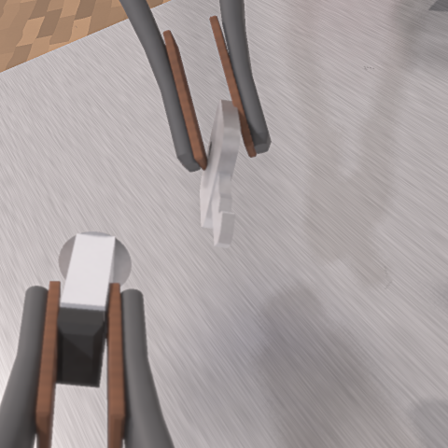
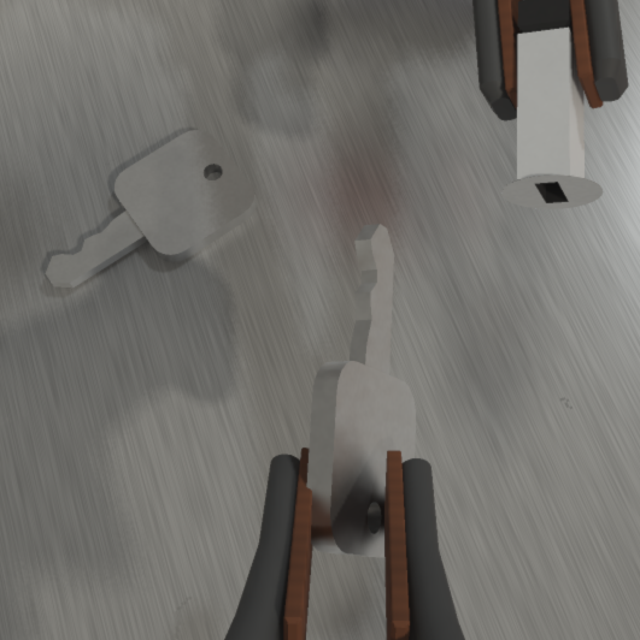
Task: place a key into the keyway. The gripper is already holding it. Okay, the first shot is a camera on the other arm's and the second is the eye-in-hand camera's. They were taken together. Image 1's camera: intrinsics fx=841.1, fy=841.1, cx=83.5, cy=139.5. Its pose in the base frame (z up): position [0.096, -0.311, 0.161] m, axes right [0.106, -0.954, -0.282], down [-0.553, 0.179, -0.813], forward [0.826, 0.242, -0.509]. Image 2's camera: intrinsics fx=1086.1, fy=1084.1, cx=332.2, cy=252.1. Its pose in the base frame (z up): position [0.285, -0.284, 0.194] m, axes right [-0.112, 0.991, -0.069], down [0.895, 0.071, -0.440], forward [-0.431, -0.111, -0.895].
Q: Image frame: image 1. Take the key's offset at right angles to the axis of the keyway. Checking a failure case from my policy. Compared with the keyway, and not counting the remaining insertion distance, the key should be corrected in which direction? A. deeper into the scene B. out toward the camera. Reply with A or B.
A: A

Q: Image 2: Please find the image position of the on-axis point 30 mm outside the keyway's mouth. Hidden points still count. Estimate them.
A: (552, 413)

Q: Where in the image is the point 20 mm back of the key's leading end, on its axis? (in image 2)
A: (369, 369)

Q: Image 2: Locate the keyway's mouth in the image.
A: (551, 192)

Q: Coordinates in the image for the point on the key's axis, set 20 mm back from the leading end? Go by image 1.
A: (221, 188)

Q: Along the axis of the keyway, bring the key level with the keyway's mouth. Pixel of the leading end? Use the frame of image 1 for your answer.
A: (226, 252)

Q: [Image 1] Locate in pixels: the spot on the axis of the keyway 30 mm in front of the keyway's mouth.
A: (108, 188)

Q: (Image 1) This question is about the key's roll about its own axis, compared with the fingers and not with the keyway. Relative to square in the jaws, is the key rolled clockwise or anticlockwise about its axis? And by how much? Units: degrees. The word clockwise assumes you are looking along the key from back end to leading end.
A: 27.5° anticlockwise

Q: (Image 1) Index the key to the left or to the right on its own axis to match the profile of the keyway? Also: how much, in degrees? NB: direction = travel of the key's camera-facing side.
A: 6.6° left

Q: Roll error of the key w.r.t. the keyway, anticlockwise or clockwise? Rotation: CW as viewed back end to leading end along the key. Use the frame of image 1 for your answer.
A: Anticlockwise

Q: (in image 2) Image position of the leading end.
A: (375, 226)

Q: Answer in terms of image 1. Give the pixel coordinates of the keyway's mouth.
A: (94, 263)

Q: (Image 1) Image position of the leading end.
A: (225, 238)

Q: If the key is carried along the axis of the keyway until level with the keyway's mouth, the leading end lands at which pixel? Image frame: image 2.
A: (377, 194)

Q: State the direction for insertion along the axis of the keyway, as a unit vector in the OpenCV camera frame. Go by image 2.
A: [0.05, -0.96, 0.28]
